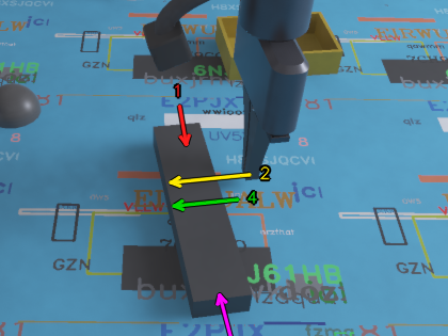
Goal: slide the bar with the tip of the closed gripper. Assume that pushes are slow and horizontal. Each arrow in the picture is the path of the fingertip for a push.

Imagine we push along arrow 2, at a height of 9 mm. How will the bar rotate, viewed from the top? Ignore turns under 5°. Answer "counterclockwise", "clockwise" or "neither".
counterclockwise

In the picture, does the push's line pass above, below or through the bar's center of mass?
Above it

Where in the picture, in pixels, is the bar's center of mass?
(196, 209)

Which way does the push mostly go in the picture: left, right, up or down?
left

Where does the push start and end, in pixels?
From (249, 174) to (171, 182)
